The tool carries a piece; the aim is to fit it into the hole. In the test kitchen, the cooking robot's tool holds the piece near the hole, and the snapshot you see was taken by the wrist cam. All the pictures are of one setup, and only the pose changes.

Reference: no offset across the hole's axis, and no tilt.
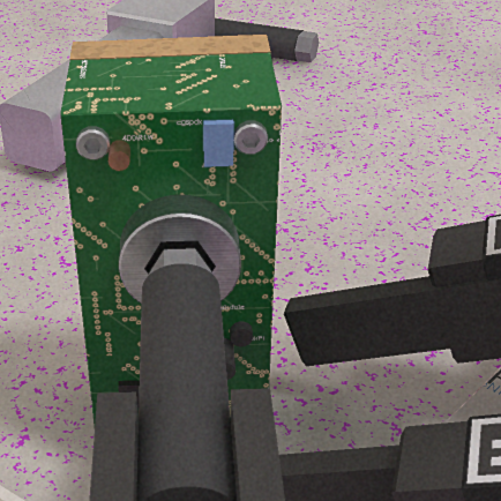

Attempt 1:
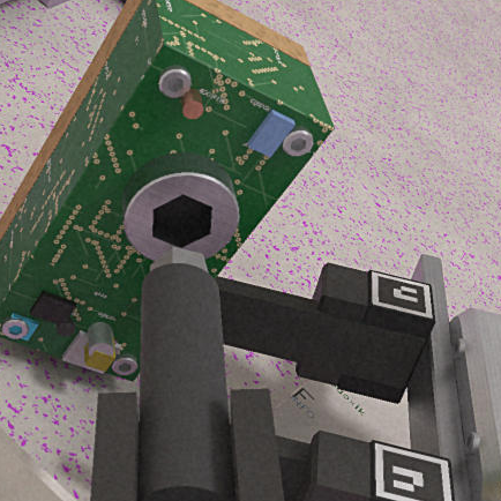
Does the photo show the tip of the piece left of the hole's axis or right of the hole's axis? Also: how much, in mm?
Left, 2 mm
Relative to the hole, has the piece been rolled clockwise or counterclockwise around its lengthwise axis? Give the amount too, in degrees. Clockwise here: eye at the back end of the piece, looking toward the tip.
Counterclockwise, 15°
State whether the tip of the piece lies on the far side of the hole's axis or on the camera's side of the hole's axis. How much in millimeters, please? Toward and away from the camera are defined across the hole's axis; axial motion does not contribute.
Camera's side, 1 mm
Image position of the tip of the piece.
[180, 270]
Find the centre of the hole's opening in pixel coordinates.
[182, 222]
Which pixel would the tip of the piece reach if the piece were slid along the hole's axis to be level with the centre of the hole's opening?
[171, 220]
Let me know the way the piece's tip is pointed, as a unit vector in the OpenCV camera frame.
[0.01, -0.63, 0.78]
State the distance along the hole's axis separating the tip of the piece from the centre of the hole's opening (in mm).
15 mm

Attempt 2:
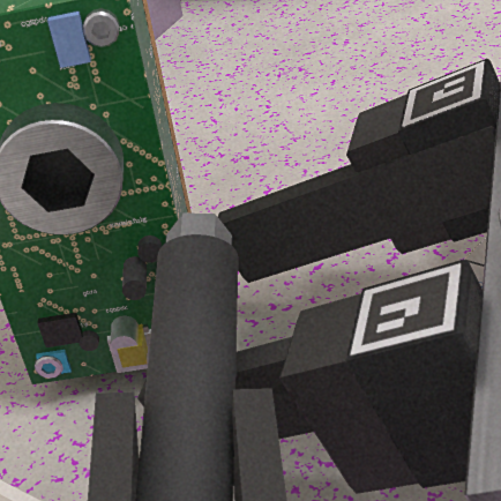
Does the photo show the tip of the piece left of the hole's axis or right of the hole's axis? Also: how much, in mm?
Right, 26 mm
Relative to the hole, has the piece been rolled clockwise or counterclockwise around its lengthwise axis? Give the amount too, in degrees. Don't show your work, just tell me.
Clockwise, 9°
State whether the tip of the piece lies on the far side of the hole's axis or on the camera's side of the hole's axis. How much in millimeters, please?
Far side, 7 mm
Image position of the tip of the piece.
[199, 232]
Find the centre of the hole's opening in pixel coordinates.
[57, 181]
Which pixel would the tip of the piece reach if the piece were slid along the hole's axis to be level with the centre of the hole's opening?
[198, 223]
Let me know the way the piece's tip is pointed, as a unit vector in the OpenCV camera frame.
[0.07, -0.78, 0.62]
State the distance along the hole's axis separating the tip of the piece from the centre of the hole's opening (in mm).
3 mm
